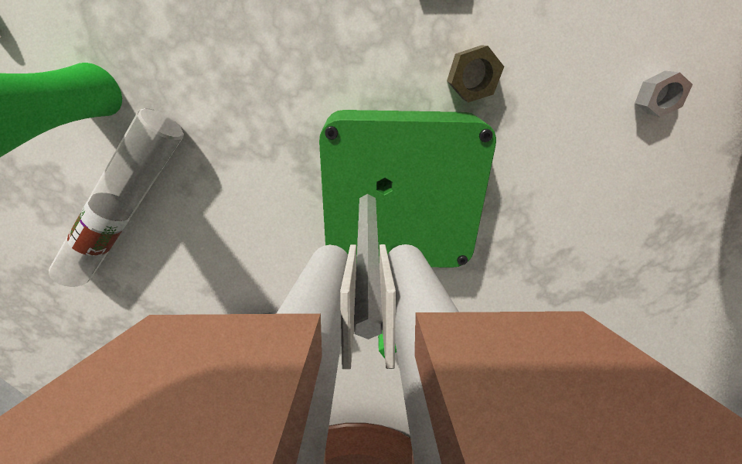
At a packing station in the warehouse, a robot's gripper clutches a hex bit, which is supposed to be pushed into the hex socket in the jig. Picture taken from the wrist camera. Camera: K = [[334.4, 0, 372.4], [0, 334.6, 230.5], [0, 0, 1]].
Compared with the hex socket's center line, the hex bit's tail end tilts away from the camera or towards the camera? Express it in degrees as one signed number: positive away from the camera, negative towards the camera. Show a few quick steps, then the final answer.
If it were straight, the hex bit would be seen about 25° from end-on
It's seen about 25° from end-on
Its tail end leans 25 - 25 = 0°
Answer: 0

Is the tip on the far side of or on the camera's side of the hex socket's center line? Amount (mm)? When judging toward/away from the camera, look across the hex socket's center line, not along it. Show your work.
Tip at (367, 201), hex socket at (384, 186)
Gap along the axis ≈ 19.1 mm
Pushed straight in, it lands at (367, 184)
Its miss has a component of 3.5 px towards the camera
Scale that way ≈ 2.04 px/mm
Offset = 3.5 / 2.04 = 1.7 mm
Answer: camera's side, 1.7 mm
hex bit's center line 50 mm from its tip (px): (367, 278)
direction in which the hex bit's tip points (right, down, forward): [-0.02, -0.50, 0.86]
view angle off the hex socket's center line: 23°
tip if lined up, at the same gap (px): (386, 204)
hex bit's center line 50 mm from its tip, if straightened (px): (367, 278)
